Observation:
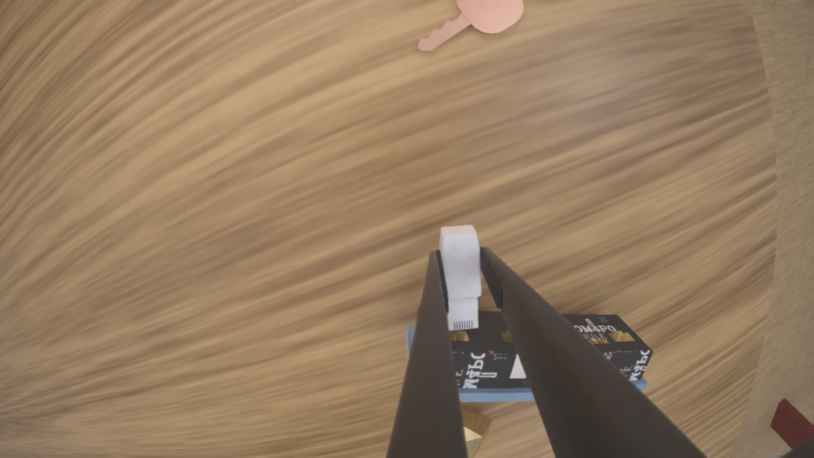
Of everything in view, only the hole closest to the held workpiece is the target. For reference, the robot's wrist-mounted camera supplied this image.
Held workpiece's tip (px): [462, 325]
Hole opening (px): [452, 335]
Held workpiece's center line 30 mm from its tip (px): [459, 255]
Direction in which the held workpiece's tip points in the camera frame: [0.09, 0.96, 0.25]
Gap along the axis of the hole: 3 mm
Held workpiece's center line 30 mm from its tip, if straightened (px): [476, 256]
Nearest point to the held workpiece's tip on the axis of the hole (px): [453, 329]
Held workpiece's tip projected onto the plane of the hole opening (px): [461, 331]

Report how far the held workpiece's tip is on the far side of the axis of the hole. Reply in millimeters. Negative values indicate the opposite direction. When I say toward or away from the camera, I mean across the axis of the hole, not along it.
4

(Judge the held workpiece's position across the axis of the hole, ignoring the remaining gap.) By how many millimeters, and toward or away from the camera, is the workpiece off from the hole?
4 mm away from the camera.

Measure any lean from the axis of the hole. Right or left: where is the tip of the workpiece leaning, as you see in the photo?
right

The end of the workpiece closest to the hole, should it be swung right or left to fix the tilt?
It should be swung left.
